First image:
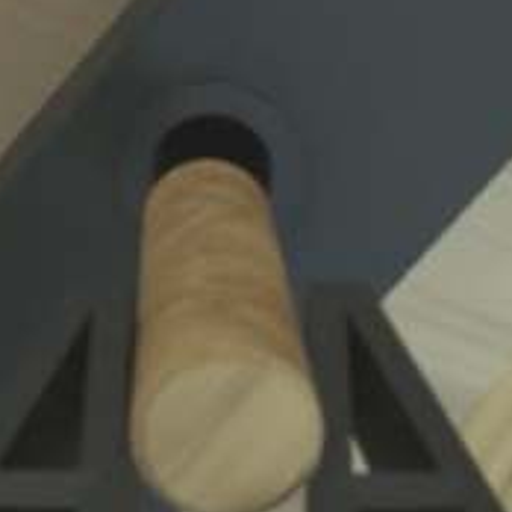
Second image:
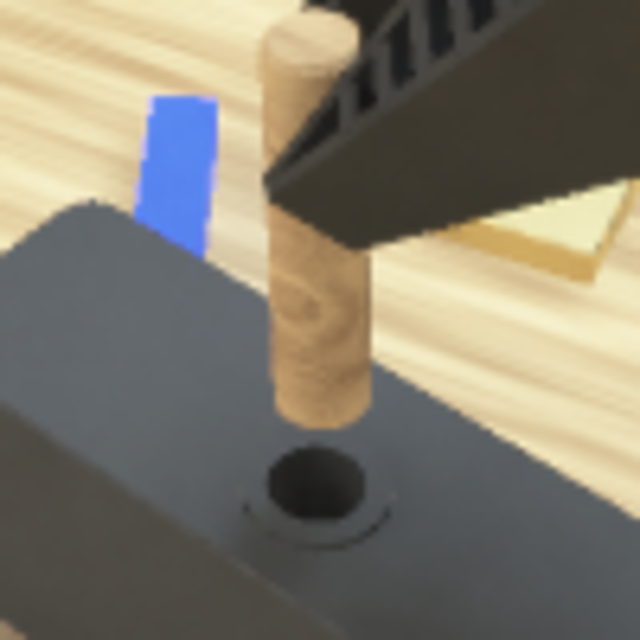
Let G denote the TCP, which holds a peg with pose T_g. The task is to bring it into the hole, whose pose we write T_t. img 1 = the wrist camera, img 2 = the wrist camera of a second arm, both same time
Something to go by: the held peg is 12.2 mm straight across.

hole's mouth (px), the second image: (316, 483)

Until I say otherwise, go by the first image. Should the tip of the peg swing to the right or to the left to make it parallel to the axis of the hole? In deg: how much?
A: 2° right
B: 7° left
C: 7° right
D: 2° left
A

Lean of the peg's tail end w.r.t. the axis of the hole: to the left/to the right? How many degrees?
right, 2°
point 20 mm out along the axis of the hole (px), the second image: (321, 375)
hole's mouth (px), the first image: (211, 173)
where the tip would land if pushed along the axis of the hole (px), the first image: (209, 176)

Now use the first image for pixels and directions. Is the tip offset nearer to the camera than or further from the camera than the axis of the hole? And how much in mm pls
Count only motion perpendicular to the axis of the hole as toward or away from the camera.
further, 0.3 mm
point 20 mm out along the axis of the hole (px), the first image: (208, 229)
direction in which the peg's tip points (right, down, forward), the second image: [0.05, 0.83, 0.56]
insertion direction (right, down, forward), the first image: [-0.01, -0.22, 0.97]
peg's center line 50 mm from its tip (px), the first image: (223, 403)
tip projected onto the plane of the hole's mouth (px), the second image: (319, 484)
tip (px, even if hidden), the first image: (207, 220)
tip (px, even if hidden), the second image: (322, 399)
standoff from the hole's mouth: 15.9 mm

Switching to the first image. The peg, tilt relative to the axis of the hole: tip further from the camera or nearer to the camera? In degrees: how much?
further, 3°

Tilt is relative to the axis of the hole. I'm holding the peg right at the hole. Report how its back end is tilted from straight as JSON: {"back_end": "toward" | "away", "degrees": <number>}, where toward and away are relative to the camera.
{"back_end": "toward", "degrees": 3}

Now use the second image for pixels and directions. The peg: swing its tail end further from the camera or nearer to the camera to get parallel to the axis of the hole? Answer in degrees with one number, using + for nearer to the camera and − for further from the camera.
2

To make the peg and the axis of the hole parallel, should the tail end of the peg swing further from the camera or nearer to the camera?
nearer
